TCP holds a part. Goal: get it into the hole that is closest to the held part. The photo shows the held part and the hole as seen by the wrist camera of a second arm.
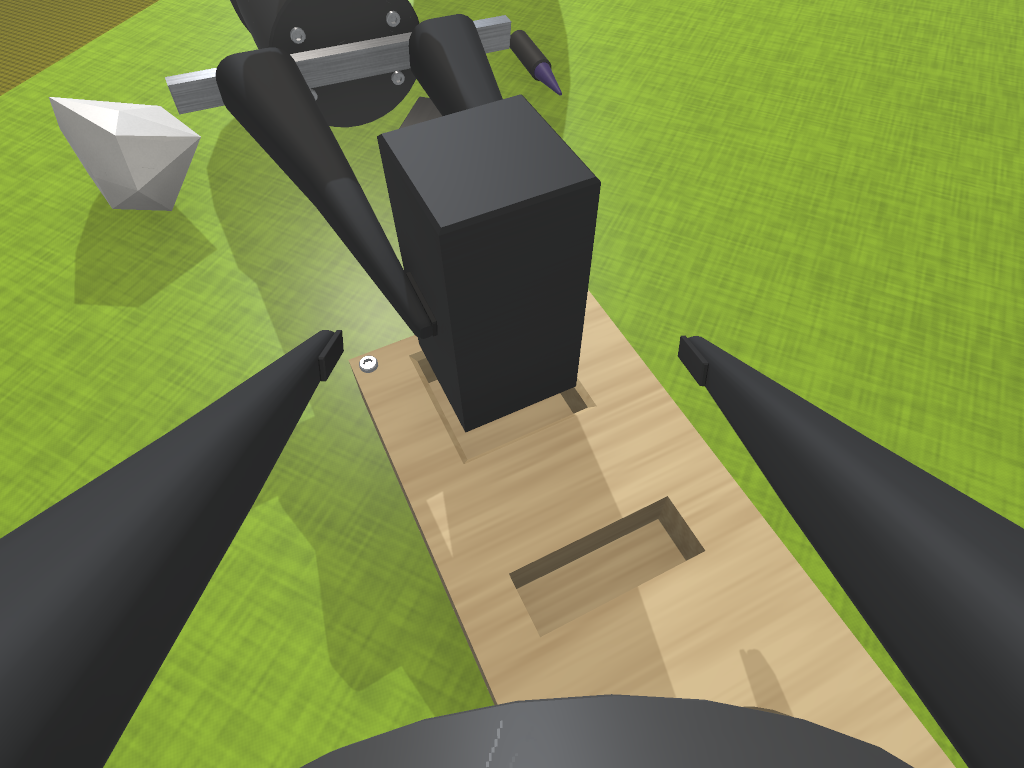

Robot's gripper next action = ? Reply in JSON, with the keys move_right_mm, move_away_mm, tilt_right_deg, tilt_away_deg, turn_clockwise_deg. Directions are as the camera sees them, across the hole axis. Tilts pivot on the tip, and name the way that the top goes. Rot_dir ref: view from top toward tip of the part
{"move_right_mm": 1.2, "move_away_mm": 0.7, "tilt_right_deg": 0, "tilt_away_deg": 0, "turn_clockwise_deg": 0}

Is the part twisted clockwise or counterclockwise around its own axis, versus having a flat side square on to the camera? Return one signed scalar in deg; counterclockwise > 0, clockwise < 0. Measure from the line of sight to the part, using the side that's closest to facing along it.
23

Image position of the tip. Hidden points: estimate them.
(495, 366)

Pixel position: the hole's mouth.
(500, 380)

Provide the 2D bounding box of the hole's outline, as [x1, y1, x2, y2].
[416, 314, 588, 456]

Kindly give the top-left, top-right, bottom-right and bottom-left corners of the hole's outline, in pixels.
(416, 357), (528, 314), (588, 404), (467, 456)

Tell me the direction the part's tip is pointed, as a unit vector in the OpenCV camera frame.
[0.01, 0.58, 0.82]

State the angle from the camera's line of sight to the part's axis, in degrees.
37 degrees

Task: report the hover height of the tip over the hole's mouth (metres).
0.008 m

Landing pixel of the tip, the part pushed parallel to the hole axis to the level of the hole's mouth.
(496, 382)
